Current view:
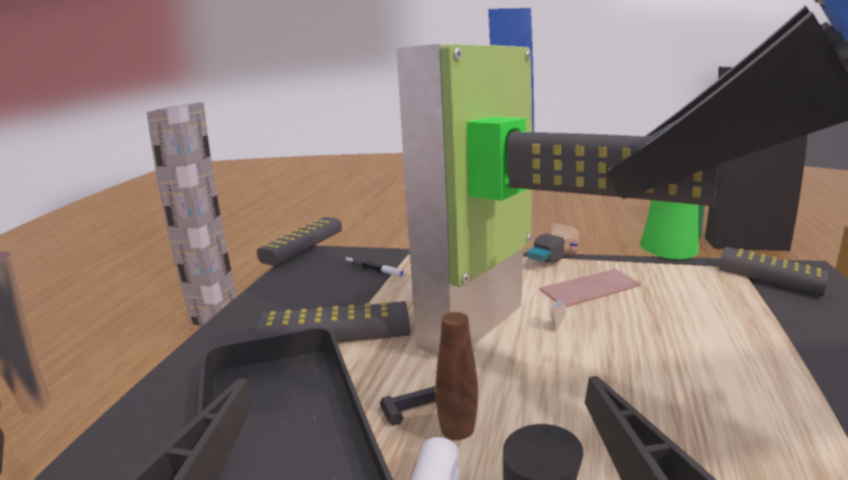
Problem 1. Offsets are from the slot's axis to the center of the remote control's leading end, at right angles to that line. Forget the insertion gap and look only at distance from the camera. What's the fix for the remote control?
Move it away from the camera.
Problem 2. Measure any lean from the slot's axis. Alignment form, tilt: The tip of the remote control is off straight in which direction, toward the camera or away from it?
The tip is off straight by 4° toward the camera.
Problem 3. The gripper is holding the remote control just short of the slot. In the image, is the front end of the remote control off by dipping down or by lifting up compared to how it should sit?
down
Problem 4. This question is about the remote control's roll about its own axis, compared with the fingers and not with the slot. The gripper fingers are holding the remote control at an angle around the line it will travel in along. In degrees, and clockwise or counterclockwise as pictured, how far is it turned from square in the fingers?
14 degrees, clockwise
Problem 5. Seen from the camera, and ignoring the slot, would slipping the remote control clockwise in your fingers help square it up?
No
